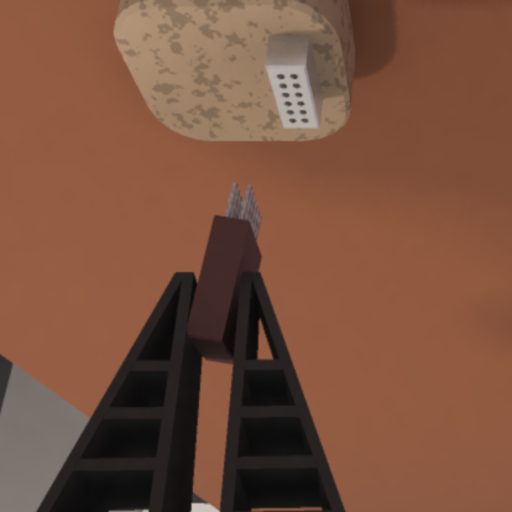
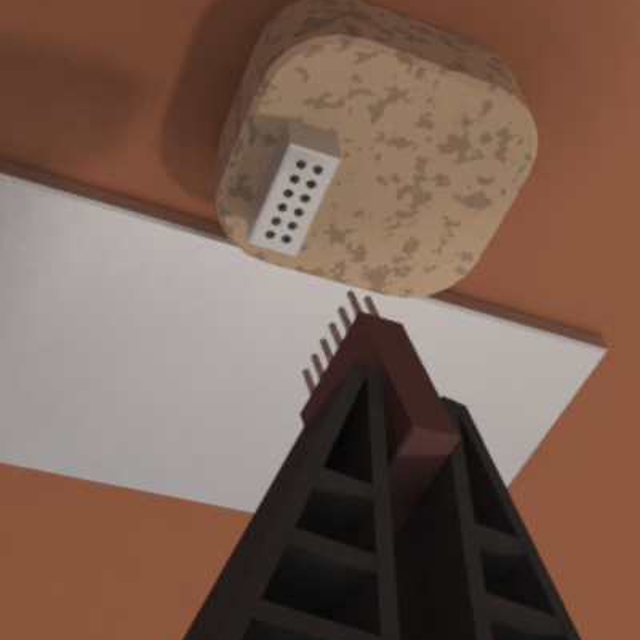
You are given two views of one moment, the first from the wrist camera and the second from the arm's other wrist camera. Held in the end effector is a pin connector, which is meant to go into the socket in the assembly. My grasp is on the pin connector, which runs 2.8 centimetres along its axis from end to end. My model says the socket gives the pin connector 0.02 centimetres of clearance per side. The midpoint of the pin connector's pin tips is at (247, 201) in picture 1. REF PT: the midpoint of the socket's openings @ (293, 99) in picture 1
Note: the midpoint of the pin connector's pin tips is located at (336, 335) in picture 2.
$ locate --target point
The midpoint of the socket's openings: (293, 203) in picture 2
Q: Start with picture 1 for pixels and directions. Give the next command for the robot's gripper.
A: Tilt the pin connector's rear end 4.8° right and 9.0° closer to the camera, pivoting on its tip. Turn it 6.0° counterclockwise, as seen from its rear end. Move the pin connector 5.9 mm right and 0.7 mm farther from the camera. Then guide it straight in.

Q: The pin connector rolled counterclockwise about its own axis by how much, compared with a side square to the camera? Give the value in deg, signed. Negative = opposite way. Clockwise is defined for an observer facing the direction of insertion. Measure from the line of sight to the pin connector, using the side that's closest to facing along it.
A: 13.7
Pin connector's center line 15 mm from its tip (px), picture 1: (229, 278)
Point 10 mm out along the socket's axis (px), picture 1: (288, 141)
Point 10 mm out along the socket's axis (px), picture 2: (297, 243)
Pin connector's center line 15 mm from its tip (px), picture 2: (367, 409)
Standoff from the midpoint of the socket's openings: 24.8 mm
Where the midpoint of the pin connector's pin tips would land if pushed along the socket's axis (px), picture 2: (322, 226)
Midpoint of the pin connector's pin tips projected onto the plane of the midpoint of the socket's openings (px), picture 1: (263, 92)
